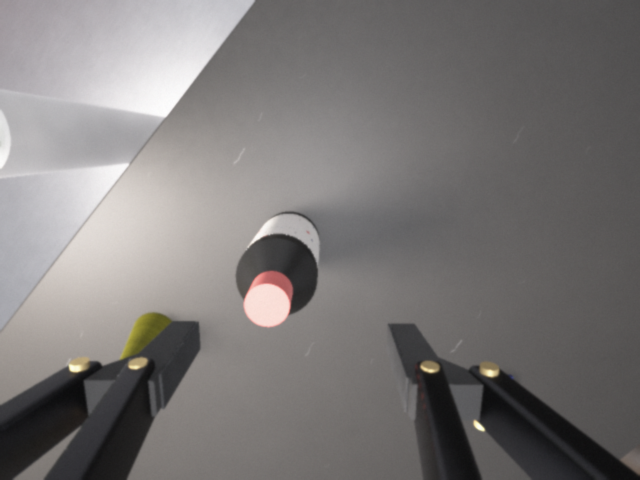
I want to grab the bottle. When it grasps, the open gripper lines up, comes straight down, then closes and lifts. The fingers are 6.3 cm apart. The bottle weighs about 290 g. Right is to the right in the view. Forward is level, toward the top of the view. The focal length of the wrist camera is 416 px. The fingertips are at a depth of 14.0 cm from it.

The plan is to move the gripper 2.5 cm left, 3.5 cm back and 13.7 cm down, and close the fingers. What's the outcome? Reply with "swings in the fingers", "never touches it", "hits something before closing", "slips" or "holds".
holds

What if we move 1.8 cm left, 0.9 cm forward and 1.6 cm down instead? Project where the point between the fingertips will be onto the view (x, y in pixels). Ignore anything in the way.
(246, 294)

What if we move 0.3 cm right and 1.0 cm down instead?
(304, 323)

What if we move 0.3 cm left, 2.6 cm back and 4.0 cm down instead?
(294, 349)

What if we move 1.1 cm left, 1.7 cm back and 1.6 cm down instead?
(269, 358)

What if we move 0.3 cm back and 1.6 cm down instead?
(296, 324)

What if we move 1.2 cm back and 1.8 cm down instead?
(297, 344)

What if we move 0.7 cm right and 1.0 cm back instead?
(313, 363)
